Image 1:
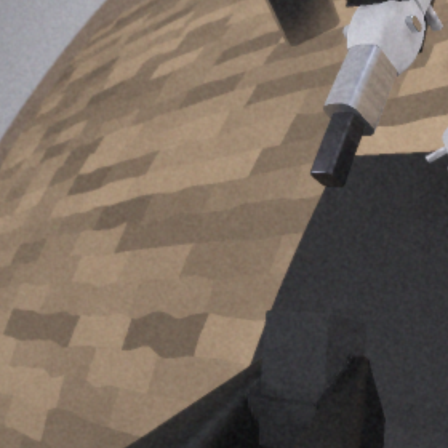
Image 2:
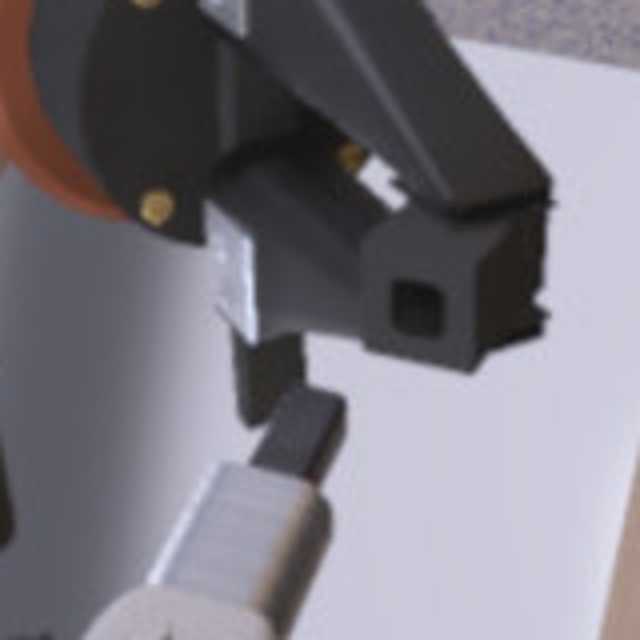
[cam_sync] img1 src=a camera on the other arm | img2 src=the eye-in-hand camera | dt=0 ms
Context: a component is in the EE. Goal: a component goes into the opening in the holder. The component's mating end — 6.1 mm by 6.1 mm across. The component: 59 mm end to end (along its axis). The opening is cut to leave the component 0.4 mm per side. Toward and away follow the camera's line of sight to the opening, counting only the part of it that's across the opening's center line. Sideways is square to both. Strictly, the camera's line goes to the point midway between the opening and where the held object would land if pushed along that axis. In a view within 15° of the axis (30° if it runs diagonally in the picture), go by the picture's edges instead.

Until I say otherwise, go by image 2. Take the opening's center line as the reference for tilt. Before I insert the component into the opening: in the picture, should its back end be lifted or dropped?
Lifted
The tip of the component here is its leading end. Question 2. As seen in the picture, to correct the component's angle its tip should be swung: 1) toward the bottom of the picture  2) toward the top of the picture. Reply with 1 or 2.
1
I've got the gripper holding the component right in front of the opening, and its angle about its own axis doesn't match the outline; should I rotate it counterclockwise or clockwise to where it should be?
Rotate it 8.2° counterclockwise.
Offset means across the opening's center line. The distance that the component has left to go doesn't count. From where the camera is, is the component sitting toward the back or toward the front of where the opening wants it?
front
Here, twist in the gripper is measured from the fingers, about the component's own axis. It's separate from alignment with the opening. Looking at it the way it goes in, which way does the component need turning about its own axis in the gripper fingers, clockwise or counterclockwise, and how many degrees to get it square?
18.3° counterclockwise
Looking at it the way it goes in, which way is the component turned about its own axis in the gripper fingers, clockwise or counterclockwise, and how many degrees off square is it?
18.3° clockwise
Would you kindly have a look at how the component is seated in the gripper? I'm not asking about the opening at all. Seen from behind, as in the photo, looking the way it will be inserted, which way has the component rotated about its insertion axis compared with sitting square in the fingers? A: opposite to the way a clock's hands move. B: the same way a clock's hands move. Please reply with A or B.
B
